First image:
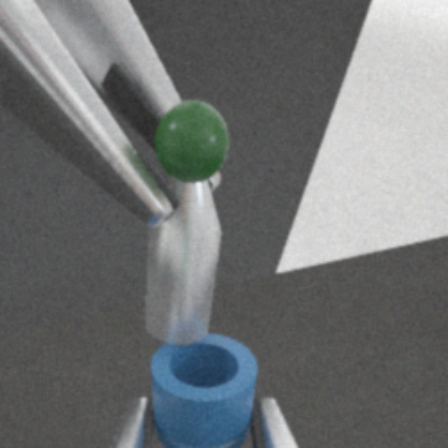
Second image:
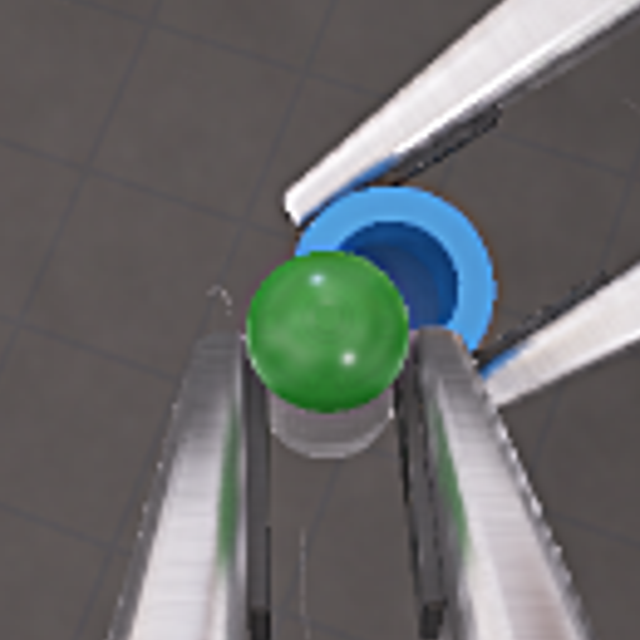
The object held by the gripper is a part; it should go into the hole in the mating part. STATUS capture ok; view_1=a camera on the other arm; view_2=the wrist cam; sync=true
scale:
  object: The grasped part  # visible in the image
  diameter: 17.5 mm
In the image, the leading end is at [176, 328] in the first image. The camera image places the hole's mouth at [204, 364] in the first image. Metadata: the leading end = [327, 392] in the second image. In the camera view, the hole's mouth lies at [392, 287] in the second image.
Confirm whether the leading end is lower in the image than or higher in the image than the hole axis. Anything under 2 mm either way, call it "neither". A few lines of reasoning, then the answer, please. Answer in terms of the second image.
Leading end at [327, 392], hole at [392, 287]
Gap along the axis ≈ 0.8 mm
Pushed straight in, it lands at [326, 393]
Its miss has a component of 106.3 px down in the image
Scale that way ≈ 7.52 px/mm
Offset = 106.3 / 7.52 = 14.1 mm
=> Lower
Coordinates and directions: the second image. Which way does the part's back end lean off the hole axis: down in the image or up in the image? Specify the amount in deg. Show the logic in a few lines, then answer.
Leading end at [327, 392]
50 mm back along its center line: [327, 325]
If it were straight, that would be at [367, 348]
The difference has a component of 22.9 px up in the image
At about 10.66 px/mm, that's 22.9 / 10.66 = 2.1 mm
Its back end leans asin(2.1 / 50) = 2° that way, so its leading end points down in the image
=> Up, 2 degrees
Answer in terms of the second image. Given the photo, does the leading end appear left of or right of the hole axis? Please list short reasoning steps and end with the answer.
Leading end at [327, 392], hole at [392, 287]
Gap along the axis ≈ 0.8 mm
Pushed straight in, it lands at [326, 393]
Its miss has a component of 66.0 px left
Scale that way ≈ 7.54 px/mm
Offset = 66.0 / 7.54 = 8.8 mm
=> Left
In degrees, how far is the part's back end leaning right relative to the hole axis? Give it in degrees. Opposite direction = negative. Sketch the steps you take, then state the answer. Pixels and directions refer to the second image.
Leading end at [327, 392]
50 mm back along its center line: [327, 325]
If it were straight, that would be at [367, 348]
The difference has a component of 38.9 px left
At about 10.7 px/mm, that's 38.9 / 10.7 = 3.6 mm
Its back end leans asin(3.6 / 50) = 4° that way, so its leading end points right
=> -4
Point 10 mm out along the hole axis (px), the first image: [205, 332]
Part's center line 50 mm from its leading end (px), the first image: [193, 124]
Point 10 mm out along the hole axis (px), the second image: [402, 274]
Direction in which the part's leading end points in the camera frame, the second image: [0.02, 0.13, 0.99]
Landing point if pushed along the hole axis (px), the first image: [176, 330]
